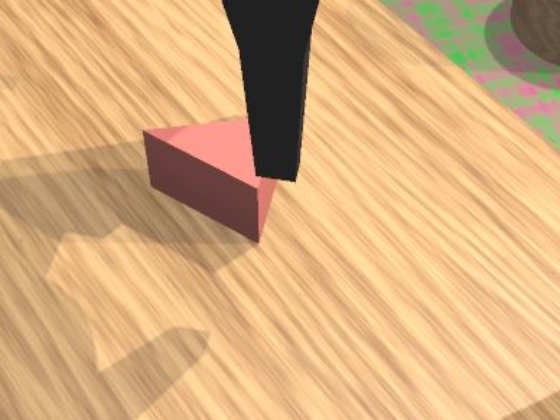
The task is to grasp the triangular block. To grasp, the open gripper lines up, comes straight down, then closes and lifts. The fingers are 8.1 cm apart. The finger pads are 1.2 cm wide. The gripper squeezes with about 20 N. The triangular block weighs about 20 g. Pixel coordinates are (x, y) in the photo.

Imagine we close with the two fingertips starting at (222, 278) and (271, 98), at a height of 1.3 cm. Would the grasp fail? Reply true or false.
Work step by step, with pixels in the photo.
Way in: clear.
The fingers overlap it by 1.7 cm from their tips.
Width at the pads: 3.2 cm
Once gripped, the pads press on it about 20° from head-on.
Weight: about 20 g
Center of mass: (227, 172), 0.8 cm horizontally from the middle of where it's gripped
The pads can hold that.
Answer: false
